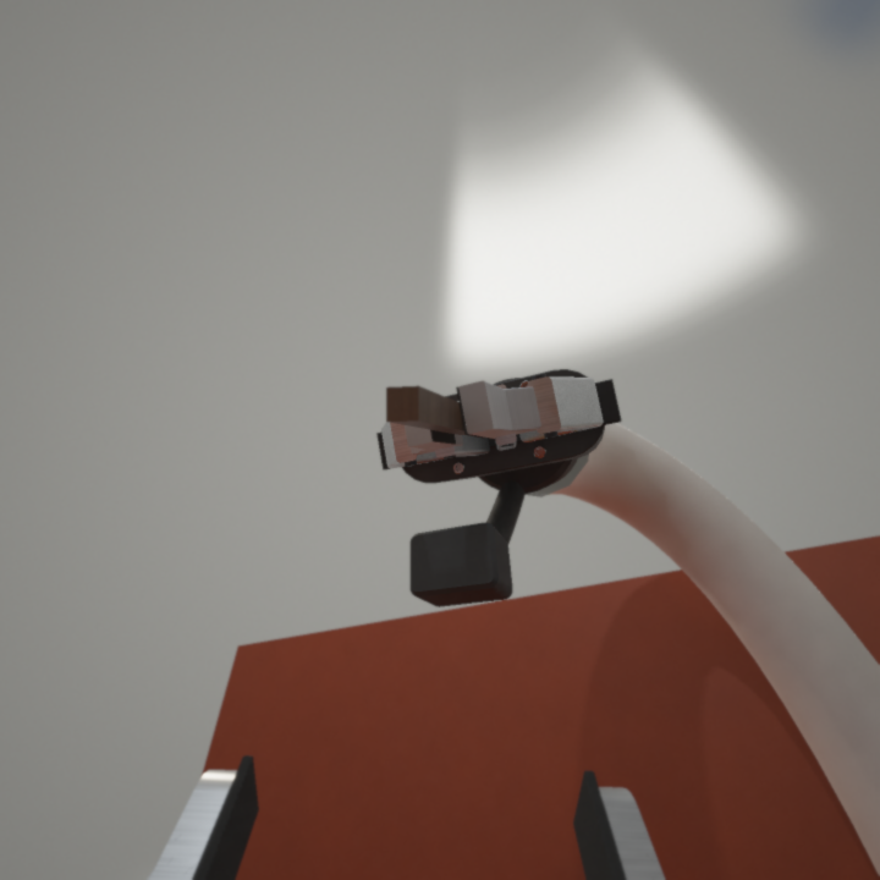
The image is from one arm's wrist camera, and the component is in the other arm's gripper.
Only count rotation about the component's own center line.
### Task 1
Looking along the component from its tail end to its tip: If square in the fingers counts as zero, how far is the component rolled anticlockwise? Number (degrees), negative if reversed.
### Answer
11
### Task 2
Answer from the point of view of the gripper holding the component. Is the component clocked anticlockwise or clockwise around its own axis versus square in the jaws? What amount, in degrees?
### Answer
Anticlockwise, 11°
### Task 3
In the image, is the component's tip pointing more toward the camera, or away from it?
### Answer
Toward
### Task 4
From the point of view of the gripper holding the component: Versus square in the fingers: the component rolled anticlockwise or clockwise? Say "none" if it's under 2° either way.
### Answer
Anticlockwise
